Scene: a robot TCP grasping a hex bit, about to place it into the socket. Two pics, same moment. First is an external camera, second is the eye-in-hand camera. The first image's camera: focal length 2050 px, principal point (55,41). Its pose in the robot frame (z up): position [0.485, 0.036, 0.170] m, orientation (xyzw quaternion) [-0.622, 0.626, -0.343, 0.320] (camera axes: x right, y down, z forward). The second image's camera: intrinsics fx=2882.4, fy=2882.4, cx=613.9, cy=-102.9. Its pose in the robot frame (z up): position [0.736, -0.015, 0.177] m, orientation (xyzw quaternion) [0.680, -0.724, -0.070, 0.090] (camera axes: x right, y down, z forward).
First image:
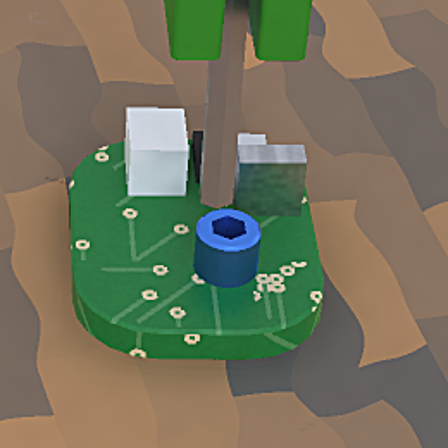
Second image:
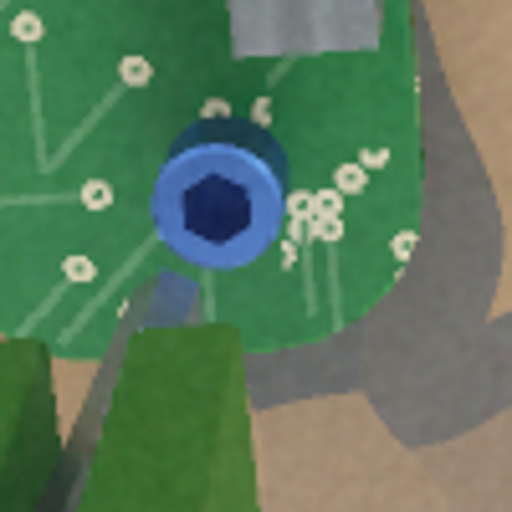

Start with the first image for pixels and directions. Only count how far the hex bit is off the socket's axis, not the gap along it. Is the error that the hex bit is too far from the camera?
No
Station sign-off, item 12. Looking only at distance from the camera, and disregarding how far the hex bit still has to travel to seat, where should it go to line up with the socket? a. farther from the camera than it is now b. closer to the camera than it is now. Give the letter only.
a
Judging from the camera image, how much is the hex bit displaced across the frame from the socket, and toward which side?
1.9 mm toward the left
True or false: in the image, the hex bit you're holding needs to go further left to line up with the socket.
False
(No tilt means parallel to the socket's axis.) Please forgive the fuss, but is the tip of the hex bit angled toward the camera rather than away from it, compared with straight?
Yes
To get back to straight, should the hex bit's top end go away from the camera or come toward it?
Toward
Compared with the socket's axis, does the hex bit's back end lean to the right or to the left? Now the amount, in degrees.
left, 1 degree
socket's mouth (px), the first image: (228,227)
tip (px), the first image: (215,199)
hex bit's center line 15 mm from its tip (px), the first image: (223,93)
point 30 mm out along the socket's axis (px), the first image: (248,23)
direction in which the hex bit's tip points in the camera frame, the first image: [-0.02, 0.86, 0.51]
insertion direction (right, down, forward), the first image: [-0.03, 0.83, 0.56]
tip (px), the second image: (169,302)
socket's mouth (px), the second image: (216,209)
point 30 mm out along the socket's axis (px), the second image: (157,406)
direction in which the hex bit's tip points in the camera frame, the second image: [-0.03, -0.17, 0.99]
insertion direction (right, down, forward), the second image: [-0.04, -0.22, 0.97]
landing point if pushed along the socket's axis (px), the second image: (182,262)
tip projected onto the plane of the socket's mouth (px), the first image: (211,244)
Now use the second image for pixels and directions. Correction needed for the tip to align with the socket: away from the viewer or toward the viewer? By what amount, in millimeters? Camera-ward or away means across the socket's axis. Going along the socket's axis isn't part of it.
toward, 3.8 mm
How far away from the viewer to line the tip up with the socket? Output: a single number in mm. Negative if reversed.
-3.8
